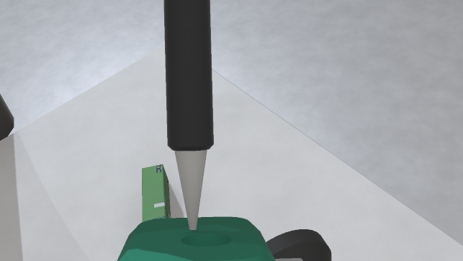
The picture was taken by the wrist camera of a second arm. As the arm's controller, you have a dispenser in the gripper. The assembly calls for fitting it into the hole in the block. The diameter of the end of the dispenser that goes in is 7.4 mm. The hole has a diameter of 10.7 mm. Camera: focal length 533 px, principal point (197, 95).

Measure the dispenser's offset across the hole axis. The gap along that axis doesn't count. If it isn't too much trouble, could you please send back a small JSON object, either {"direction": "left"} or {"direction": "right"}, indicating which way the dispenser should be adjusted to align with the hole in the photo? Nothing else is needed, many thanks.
{"direction": "right"}

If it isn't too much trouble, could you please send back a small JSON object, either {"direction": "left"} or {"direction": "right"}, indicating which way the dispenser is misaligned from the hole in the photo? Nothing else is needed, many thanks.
{"direction": "left"}

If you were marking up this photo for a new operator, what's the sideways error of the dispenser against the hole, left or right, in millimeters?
Left, 3 mm

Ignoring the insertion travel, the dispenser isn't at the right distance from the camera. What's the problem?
It's too far from the camera.

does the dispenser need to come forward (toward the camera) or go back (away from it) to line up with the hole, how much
forward, 8 mm
